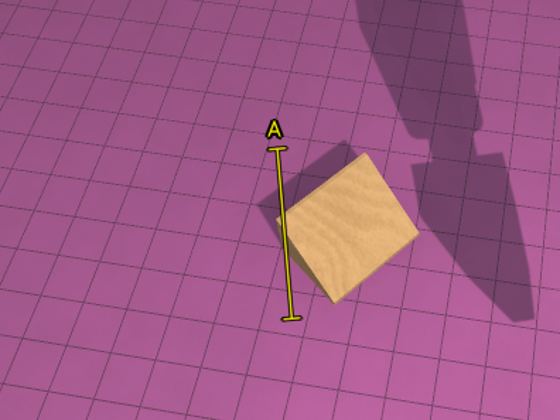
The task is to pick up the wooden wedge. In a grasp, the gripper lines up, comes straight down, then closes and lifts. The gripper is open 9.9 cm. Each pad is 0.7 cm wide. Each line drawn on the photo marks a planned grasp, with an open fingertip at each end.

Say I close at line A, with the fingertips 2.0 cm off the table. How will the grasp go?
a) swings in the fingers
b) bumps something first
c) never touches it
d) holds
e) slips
e
